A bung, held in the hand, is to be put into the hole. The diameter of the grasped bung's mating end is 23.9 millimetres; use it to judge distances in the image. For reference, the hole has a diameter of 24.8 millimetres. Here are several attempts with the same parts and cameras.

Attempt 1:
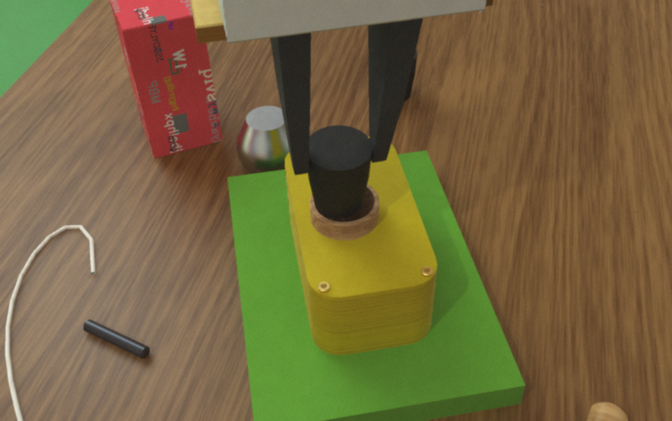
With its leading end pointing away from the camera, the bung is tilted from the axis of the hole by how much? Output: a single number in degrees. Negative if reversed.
3
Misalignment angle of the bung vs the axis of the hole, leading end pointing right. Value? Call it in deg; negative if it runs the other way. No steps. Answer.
-2
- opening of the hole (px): (344, 200)
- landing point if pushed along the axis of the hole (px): (338, 201)
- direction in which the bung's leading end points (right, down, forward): [0.00, 0.68, 0.74]

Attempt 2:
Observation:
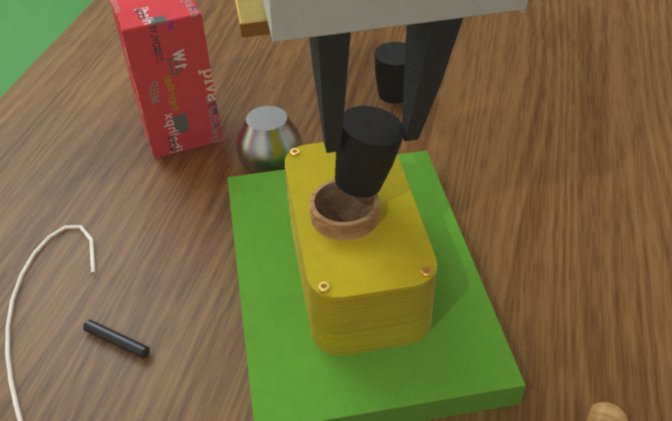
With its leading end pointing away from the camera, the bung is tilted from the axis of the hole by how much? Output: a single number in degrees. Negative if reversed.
-1
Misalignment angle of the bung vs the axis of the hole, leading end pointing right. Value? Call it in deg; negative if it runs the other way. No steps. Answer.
-12
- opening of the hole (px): (344, 200)
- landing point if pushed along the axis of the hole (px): (358, 186)
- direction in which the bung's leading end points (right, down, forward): [-0.18, 0.72, 0.67]

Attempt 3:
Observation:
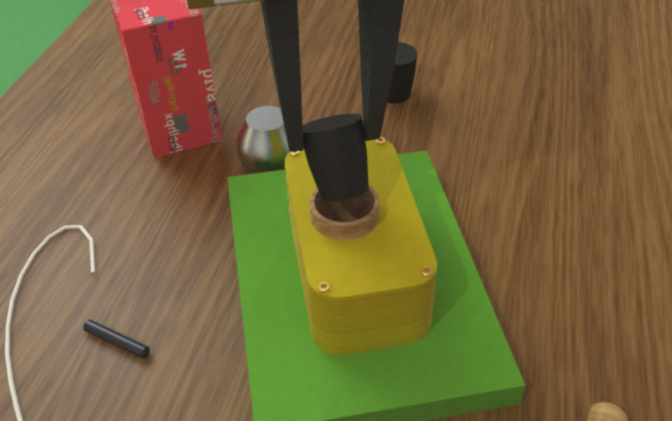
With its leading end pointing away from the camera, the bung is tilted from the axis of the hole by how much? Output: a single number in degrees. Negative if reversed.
-25
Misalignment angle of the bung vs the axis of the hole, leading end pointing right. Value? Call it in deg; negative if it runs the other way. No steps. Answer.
10
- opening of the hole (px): (344, 200)
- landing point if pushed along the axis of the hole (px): (345, 200)
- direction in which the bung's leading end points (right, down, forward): [0.20, 0.92, 0.32]

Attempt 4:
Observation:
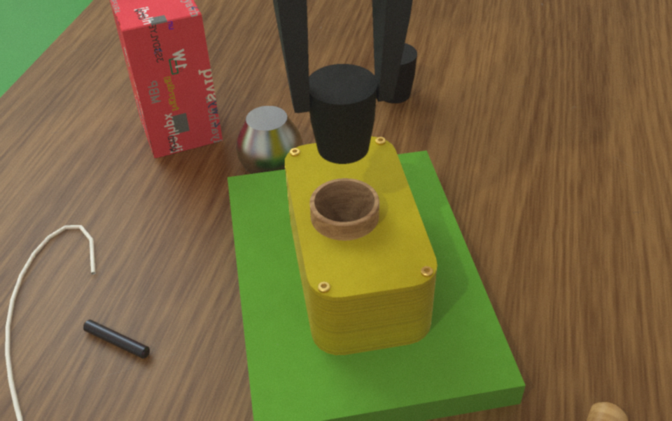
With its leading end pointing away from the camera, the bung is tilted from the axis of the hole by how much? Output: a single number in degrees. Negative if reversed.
0
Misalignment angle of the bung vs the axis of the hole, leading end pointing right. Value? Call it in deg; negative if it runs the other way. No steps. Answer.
0
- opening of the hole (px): (344, 200)
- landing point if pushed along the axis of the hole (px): (344, 200)
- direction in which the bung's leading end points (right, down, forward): [0.02, 0.72, 0.70]
